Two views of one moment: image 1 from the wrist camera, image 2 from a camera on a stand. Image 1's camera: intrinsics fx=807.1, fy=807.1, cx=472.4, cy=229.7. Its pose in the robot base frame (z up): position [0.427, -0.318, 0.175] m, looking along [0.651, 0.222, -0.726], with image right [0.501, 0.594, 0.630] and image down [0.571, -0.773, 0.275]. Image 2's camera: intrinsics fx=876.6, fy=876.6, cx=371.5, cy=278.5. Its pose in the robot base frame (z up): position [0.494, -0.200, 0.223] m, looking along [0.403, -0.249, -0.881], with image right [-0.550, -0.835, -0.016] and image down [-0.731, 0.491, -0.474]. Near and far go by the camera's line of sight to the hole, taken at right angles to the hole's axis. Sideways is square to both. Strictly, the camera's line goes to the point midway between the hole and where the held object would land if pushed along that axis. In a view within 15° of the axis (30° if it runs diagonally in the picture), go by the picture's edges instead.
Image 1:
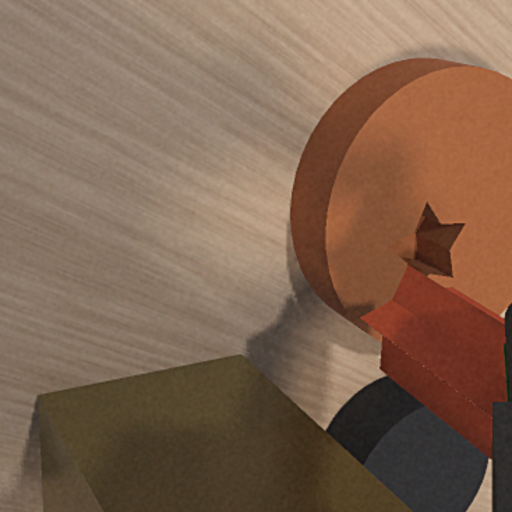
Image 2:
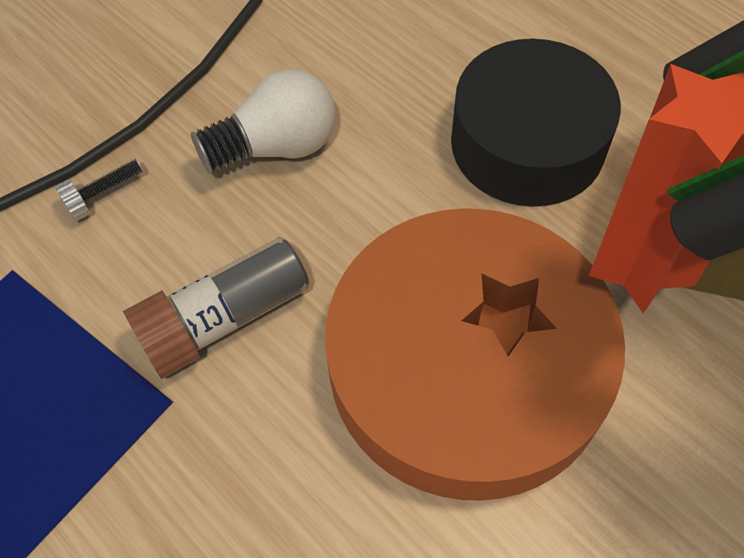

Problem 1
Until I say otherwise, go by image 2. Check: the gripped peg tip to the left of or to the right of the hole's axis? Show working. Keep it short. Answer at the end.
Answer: Tip at (641, 266), hole at (509, 310)
Gap along the axis ≈ 28.8 mm
Pushed straight in, it lands at (612, 320)
Its miss has a component of 99.7 px to the right
Scale that way ≈ 3.95 px/mm
Offset = 99.7 / 3.95 = 25.2 mm
=> Right

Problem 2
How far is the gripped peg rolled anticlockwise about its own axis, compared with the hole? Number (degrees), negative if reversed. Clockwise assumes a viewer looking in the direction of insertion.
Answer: -1

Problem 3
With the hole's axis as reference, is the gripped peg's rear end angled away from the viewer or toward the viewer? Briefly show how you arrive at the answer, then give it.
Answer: If it were straight, the gripped peg would be seen about 33° from end-on
It's seen about 36° from end-on
Its rear end leans 36 - 33 = 3° away from the viewer, so its tip points toward the viewer
=> Away

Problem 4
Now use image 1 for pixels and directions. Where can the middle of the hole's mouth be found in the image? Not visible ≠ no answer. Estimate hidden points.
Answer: (428, 248)

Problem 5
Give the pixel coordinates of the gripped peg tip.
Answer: (408, 317)

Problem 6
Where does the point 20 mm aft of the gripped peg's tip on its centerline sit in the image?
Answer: (466, 358)

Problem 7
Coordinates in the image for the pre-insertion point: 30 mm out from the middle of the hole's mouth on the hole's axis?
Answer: (505, 286)

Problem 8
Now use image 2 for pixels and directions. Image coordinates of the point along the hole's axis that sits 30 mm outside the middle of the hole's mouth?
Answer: (525, 253)

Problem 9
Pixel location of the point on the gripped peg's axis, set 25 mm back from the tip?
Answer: (671, 201)

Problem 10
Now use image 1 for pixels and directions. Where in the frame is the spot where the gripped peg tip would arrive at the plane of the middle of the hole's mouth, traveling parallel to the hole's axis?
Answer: (339, 275)

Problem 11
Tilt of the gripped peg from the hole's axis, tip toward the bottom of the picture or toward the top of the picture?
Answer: Up

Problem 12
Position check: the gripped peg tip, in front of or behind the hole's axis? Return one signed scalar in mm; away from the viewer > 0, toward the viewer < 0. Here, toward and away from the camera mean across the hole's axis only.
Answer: -20.8

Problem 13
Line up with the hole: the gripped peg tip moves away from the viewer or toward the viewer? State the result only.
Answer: Away
